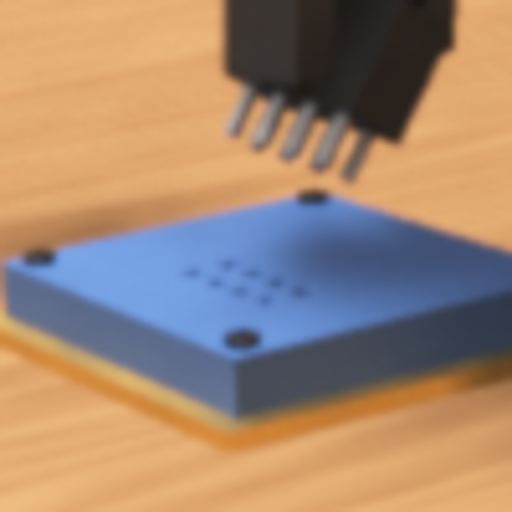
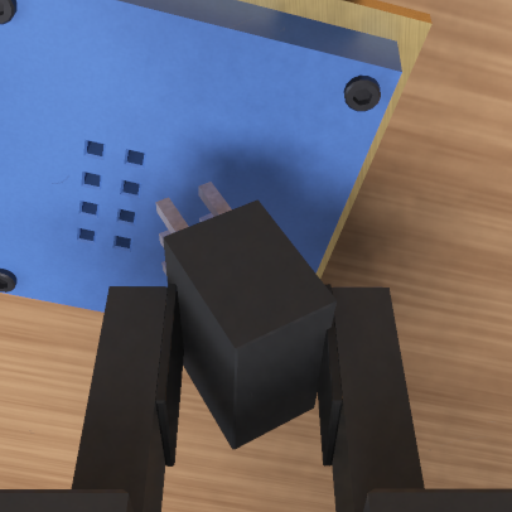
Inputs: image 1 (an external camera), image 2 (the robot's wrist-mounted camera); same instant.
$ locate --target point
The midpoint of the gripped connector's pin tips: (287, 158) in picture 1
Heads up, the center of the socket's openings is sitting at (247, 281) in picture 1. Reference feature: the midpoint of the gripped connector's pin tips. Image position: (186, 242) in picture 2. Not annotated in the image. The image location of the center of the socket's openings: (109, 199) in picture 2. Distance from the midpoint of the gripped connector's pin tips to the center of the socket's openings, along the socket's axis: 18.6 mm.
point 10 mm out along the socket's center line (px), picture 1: (245, 229)
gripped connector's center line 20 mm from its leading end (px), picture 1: (333, 61)
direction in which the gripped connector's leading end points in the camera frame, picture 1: [-0.42, 0.91, 0.05]
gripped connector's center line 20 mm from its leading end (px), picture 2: (239, 321)
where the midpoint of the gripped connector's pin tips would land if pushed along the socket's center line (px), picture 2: (198, 179)
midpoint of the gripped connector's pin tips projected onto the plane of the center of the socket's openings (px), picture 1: (290, 252)
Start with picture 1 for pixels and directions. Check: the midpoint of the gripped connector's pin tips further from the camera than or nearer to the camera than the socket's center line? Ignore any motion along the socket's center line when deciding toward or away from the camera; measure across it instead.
further
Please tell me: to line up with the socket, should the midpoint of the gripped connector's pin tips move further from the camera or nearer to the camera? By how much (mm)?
18 mm nearer
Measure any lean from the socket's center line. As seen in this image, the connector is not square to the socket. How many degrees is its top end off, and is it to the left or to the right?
27.0 degrees, to the right
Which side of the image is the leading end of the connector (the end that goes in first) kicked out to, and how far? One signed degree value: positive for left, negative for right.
27.0°
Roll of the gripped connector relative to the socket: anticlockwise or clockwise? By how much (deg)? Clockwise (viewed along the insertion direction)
12.7° anticlockwise
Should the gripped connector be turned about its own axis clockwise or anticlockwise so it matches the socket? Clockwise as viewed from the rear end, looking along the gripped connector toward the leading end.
clockwise
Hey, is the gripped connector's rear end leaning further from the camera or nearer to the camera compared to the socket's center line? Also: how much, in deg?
21.4° further
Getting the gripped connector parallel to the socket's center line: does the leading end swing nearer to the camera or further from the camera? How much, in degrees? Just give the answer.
21.4° further
